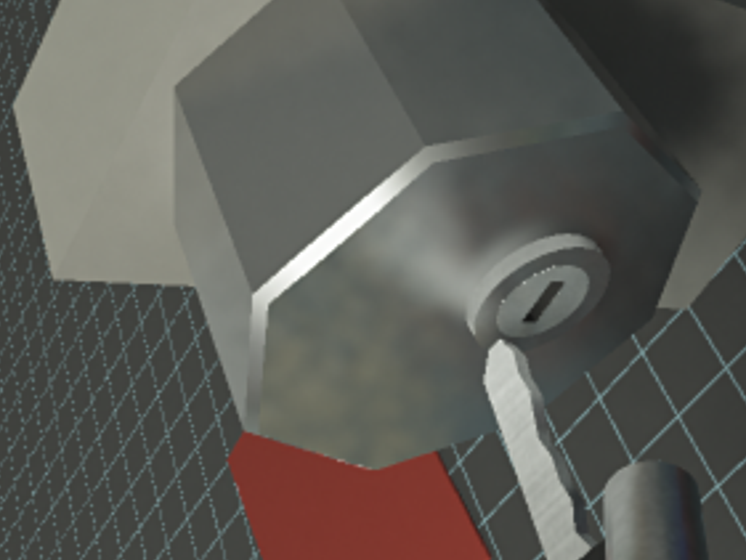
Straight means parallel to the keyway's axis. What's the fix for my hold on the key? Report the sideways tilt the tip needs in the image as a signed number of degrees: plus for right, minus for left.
-6°
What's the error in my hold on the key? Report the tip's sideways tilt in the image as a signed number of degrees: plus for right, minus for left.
6°
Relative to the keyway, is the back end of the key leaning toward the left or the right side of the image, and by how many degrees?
Toward the left side, 6 degrees
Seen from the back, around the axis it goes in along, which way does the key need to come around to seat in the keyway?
Counterclockwise
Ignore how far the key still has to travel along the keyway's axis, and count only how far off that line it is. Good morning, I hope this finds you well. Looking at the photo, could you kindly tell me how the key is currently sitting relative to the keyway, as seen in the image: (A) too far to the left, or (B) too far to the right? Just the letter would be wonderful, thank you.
A
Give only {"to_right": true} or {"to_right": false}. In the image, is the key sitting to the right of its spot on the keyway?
{"to_right": false}
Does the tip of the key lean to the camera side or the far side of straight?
It leans to the far side, by 6°.
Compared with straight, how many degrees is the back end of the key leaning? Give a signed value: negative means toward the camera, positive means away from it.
-6°
